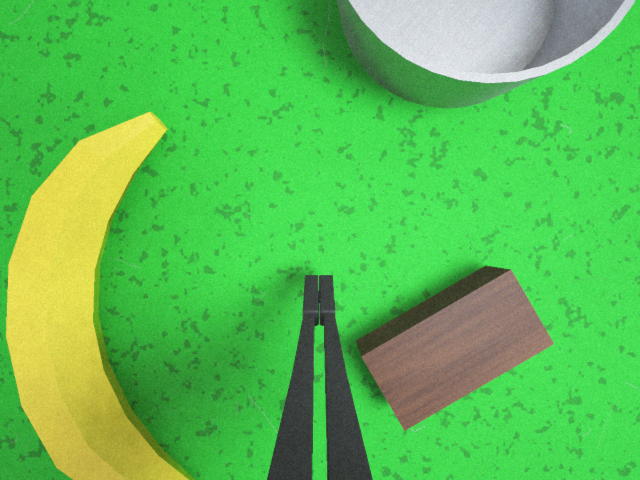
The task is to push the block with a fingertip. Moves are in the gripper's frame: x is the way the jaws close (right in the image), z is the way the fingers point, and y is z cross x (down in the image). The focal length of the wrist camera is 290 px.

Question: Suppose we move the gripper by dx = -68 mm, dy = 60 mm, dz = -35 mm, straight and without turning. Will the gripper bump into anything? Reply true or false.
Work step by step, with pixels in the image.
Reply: Path of the gripper's tip: (318, 281) to (174, 430)
Height above the table: 16 mm to 16 mm
Nothing is in the way.
Answer: false
